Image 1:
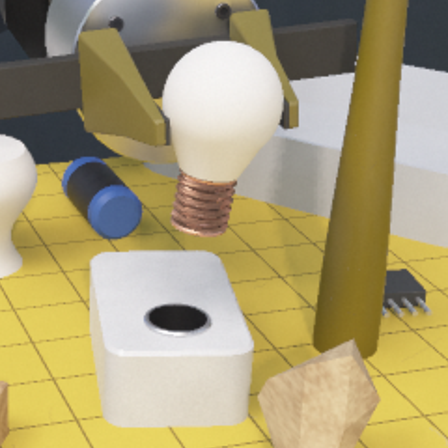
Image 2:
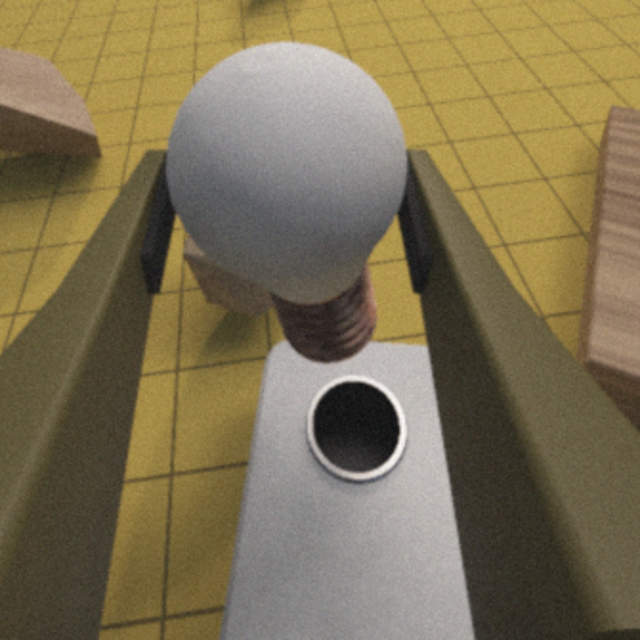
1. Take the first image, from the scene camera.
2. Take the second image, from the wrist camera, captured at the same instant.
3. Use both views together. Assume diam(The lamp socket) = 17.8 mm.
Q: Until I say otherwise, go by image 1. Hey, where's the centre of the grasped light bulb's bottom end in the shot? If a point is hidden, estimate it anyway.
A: (198, 226)
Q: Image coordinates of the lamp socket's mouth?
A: (177, 317)
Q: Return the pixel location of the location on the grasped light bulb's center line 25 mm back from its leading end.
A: (214, 143)
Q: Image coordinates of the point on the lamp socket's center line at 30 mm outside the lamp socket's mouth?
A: (182, 225)
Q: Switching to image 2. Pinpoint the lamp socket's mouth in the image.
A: (356, 423)
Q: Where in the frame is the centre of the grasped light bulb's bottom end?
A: (330, 320)
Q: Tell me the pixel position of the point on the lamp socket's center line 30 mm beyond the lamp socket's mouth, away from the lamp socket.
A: (353, 337)
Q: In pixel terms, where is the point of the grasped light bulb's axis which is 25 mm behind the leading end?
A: (302, 220)
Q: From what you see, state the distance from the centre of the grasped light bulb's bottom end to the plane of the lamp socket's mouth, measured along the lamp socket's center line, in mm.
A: 30.7
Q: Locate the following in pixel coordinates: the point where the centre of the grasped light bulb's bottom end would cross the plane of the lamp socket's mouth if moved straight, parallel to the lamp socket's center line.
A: (336, 409)
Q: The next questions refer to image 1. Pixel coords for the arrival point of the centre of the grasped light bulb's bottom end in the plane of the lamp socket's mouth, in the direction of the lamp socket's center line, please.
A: (192, 321)
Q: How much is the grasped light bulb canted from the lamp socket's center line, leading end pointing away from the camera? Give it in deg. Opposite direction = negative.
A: -1
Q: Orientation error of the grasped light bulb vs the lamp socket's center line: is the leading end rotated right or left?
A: Left
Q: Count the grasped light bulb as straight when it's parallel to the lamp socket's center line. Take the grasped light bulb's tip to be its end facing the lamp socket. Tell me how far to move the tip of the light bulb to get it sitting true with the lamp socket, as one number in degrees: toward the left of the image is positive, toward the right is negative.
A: -7°
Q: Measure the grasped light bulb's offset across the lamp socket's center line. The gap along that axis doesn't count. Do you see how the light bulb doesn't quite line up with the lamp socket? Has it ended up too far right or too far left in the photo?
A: It's ended up too far right.
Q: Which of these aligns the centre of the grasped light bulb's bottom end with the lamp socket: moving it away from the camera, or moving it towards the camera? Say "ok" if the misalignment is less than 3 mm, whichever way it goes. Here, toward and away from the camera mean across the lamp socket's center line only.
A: ok
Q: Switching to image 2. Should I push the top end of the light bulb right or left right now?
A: Right
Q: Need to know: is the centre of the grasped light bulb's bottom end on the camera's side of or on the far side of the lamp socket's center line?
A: Far side
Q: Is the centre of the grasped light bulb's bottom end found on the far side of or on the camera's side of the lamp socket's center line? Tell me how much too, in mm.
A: 2.9 mm to the far side
